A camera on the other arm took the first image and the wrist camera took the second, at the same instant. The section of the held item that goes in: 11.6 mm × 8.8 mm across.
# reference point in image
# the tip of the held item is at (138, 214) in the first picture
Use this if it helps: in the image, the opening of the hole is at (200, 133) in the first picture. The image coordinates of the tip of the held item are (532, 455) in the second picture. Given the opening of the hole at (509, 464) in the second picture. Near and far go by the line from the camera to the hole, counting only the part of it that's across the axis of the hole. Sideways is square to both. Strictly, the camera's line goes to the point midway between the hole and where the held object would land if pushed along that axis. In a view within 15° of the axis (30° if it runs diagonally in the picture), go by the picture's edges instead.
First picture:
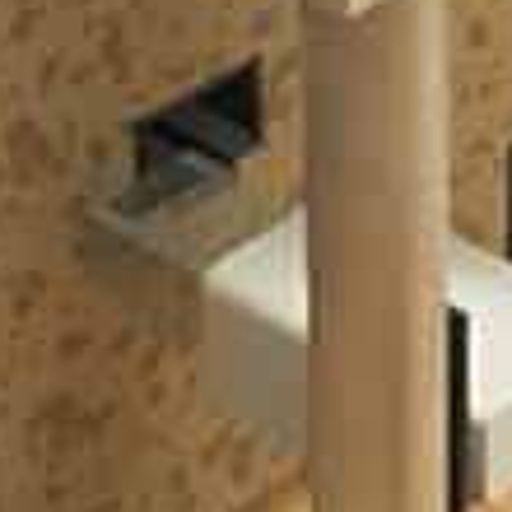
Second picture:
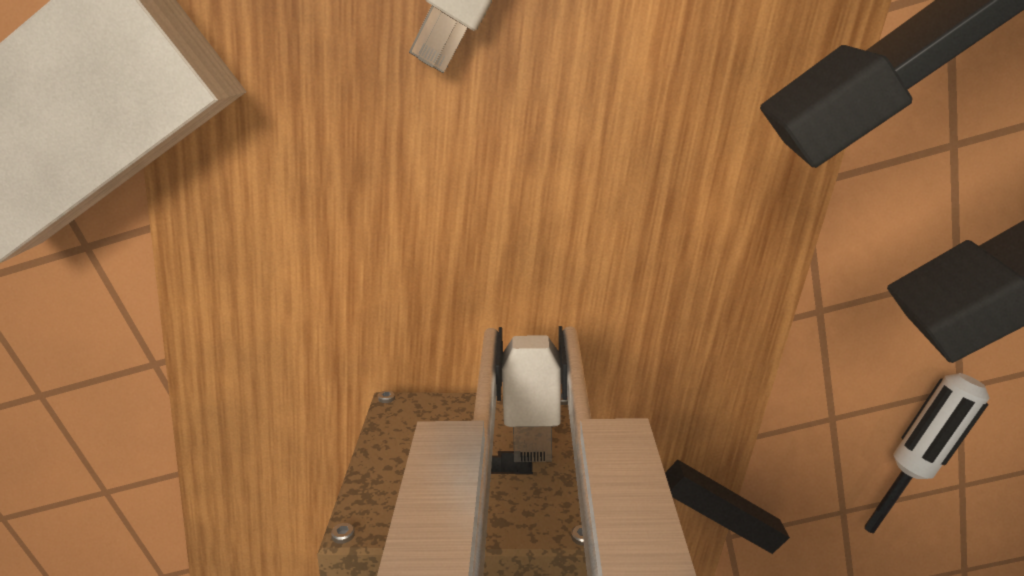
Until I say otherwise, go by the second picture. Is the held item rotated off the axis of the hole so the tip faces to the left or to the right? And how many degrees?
Right, 3°
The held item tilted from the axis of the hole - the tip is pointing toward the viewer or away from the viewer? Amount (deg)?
0°
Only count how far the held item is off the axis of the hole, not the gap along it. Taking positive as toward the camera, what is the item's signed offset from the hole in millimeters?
-4.2 mm
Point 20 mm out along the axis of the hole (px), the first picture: (380, 234)
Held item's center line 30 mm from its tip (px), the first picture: (427, 370)
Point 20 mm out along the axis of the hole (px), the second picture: (510, 409)
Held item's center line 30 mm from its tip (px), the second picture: (531, 372)
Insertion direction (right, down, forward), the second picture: [-0.02, 0.92, 0.39]
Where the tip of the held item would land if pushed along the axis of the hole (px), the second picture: (532, 456)
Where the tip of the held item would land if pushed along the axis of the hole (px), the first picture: (135, 212)
